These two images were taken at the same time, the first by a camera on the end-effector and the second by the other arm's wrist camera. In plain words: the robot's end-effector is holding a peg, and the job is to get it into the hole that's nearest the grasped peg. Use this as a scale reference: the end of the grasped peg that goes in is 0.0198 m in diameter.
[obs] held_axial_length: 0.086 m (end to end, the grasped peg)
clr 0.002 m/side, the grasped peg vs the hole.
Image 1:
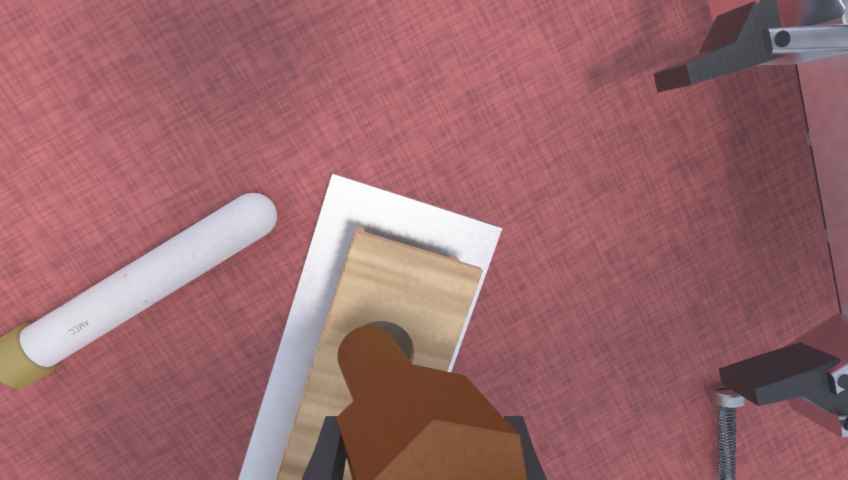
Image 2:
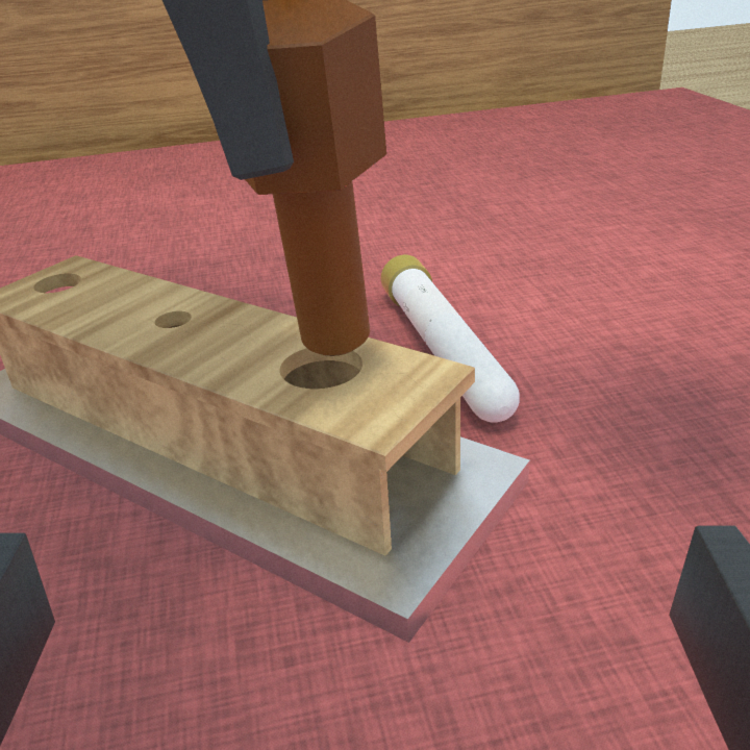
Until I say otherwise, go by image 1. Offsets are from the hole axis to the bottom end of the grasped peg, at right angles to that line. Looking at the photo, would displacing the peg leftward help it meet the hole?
No
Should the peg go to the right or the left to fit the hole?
It should go to the right.
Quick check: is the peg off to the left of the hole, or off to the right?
It's off to the left.
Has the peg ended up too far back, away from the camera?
No
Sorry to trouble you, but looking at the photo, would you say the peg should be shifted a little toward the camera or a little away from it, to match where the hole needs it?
away
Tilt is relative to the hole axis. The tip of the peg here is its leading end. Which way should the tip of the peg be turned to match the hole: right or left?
Right
